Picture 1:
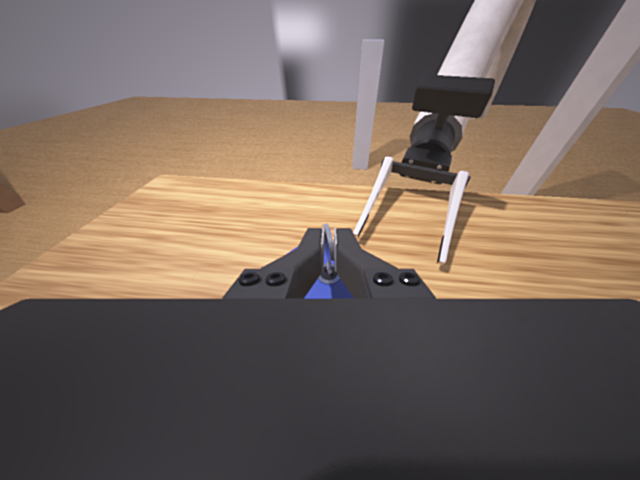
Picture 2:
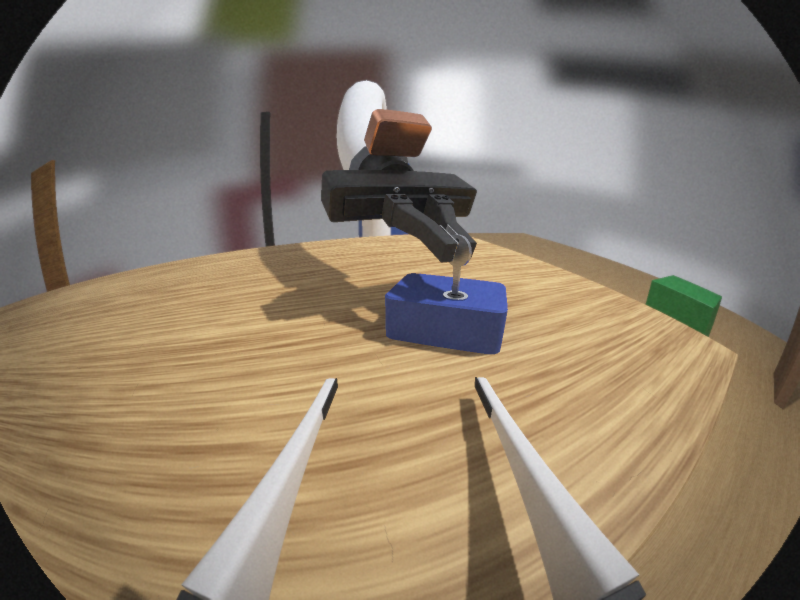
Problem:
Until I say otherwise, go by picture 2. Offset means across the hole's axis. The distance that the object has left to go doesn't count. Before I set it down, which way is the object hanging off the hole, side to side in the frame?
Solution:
Left
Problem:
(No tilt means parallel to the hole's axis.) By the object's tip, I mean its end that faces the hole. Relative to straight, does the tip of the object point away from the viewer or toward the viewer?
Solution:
toward
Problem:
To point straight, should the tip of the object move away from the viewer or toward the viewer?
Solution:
away
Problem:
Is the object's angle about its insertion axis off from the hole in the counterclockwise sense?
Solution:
No.
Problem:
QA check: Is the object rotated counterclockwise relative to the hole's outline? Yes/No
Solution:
No
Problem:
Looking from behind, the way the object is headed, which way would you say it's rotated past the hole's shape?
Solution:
Clockwise.
